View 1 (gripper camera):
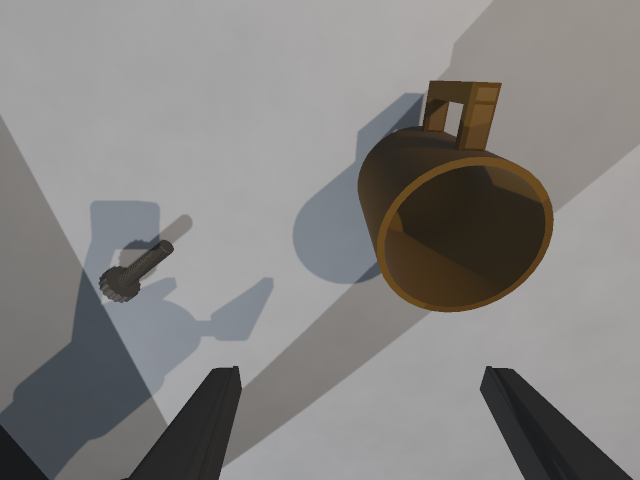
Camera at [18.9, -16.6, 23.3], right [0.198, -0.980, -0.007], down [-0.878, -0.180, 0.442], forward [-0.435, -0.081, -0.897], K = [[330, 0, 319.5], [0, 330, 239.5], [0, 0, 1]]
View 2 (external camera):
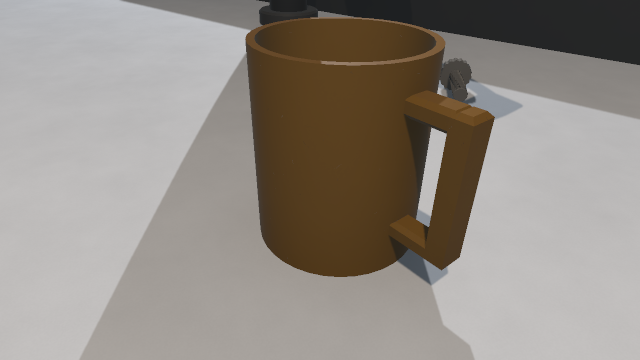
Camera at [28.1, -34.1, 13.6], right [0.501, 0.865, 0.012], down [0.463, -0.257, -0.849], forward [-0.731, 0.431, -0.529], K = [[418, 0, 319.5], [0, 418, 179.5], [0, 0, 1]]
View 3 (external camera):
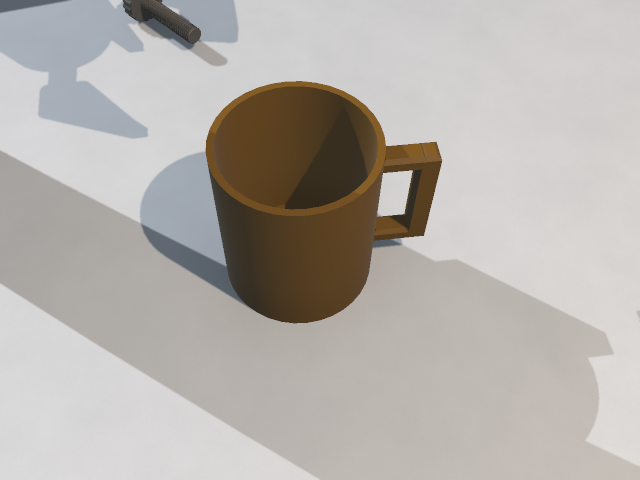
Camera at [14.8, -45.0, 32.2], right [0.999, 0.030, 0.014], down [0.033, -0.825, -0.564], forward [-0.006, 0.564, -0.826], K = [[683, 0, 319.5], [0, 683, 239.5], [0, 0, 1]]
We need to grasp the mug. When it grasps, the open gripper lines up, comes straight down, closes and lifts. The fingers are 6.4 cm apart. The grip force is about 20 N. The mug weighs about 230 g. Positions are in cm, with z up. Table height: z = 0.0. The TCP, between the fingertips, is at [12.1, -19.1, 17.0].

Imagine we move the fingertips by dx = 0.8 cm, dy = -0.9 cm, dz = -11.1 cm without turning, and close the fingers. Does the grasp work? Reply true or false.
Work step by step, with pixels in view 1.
Open fingertips: [302, 207] and [417, 206]
Their height above the table: 6.0 cm
Way in: clear.
The fingers overlap it by 3.6 cm from their tips.
Width at the pads: 0.4 cm
Once gripped, the pads press on it head-on.
Weight: about 230 g
Center of mass: [431, 193], 3.8 cm horizontally from the middle of where it's gripped
The pads can hold that.
Answer: true
